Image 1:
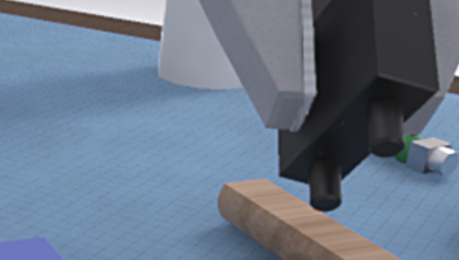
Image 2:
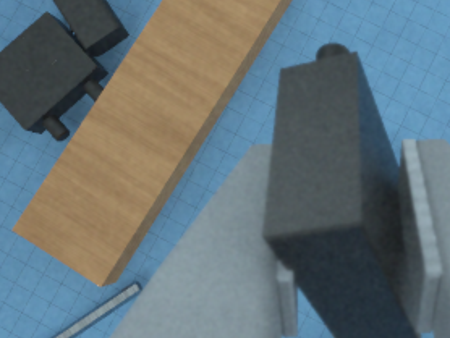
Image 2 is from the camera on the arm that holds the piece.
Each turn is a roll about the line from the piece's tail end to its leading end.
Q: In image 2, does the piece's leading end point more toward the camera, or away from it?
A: away
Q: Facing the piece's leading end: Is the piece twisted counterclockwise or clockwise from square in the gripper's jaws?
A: clockwise
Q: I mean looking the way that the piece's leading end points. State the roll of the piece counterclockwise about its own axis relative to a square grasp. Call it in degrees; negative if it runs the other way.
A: 17
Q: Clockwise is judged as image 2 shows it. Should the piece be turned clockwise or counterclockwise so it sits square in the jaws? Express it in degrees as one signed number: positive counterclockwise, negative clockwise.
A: -17
